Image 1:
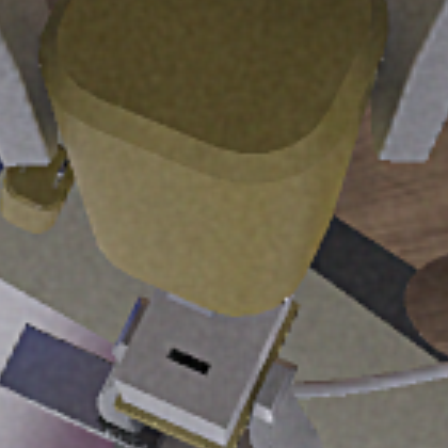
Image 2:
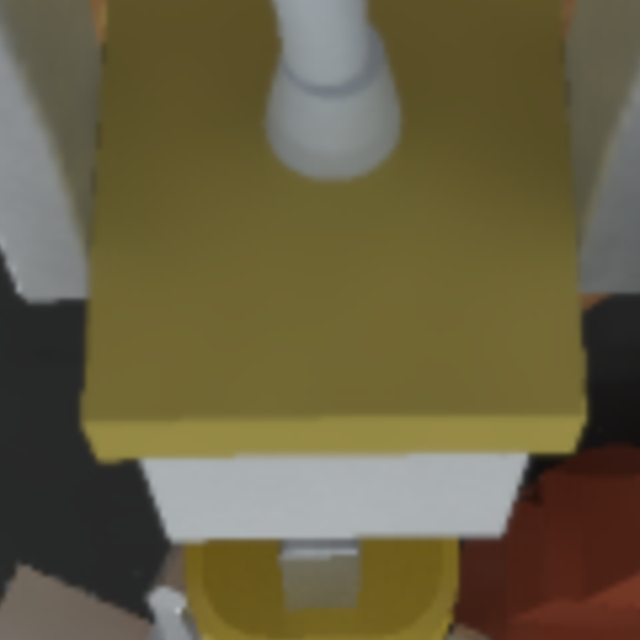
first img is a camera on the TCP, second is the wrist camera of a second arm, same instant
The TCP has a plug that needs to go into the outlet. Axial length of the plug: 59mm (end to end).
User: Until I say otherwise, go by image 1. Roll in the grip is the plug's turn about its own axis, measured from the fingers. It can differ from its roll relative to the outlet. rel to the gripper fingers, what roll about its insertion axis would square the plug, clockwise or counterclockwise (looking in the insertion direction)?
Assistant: counterclockwise
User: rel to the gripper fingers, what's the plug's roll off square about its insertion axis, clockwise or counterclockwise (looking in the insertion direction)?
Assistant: clockwise
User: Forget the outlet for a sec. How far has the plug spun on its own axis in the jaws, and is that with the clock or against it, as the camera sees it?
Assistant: 26 degrees with the clock
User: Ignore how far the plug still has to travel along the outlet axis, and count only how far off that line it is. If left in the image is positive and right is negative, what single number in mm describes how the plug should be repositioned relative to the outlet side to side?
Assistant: +2 mm
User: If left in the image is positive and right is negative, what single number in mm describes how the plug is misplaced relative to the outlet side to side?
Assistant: -2 mm
